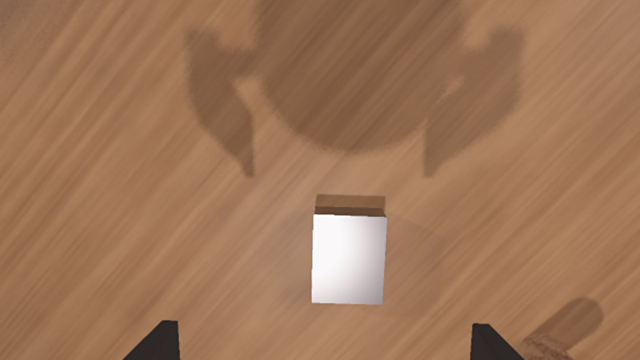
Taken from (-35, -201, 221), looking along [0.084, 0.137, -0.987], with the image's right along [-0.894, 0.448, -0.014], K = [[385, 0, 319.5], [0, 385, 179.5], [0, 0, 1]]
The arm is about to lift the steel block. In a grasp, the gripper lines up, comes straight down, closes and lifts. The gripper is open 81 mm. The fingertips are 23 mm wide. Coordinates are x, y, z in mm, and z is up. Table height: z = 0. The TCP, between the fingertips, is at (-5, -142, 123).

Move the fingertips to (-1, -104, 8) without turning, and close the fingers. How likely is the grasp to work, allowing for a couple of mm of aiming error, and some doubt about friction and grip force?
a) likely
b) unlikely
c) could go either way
a
